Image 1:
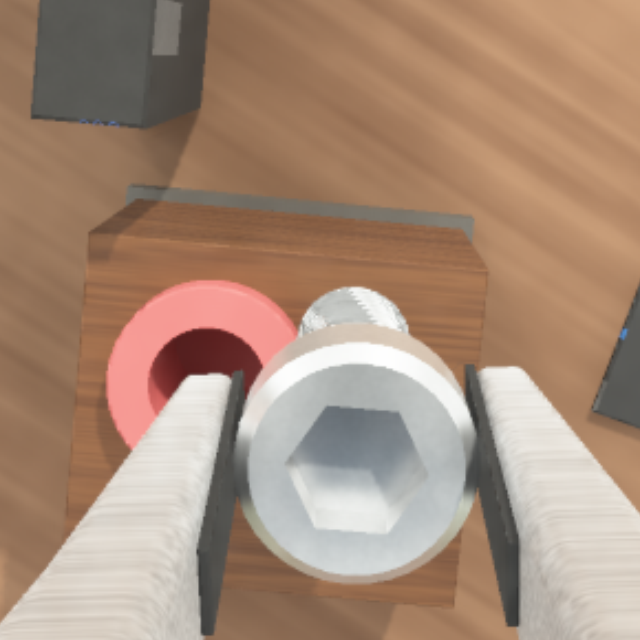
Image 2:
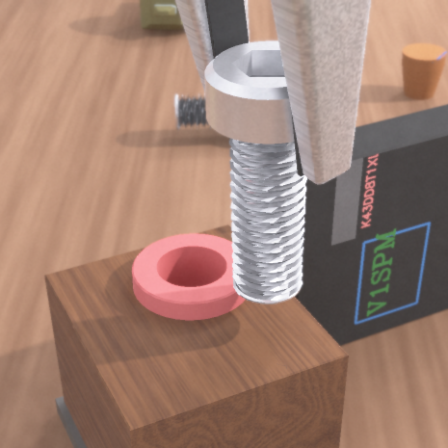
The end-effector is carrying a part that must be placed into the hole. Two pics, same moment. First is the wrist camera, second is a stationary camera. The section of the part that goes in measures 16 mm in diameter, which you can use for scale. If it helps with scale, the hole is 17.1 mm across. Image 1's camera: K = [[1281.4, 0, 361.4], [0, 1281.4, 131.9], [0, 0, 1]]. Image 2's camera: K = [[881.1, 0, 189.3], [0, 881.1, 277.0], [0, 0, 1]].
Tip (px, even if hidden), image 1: (352,340)
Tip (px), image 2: (267,284)
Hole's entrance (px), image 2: (191,265)
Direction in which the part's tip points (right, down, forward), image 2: [0.04, 0.80, 0.60]
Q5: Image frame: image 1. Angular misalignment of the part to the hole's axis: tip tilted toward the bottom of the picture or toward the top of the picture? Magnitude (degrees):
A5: Up, 1°
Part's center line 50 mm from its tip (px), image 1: (356,460)
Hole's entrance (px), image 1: (207,386)
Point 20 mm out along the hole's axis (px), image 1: (190,426)
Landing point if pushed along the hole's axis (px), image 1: (352,333)
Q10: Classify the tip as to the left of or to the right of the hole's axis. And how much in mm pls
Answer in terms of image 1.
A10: Right, 20.9 mm
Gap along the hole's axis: 4.6 mm
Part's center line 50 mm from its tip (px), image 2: (269,76)
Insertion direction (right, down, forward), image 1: [-0.01, -0.06, 1.00]
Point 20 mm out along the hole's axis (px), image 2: (189,194)
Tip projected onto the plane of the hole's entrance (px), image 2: (266,300)
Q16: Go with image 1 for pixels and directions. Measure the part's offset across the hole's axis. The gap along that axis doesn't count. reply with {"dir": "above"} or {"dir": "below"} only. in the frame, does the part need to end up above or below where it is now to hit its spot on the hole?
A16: {"dir": "below"}
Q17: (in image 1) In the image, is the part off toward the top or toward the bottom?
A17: Top
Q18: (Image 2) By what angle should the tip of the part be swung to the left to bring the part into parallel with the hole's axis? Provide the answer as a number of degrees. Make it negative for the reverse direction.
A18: +1
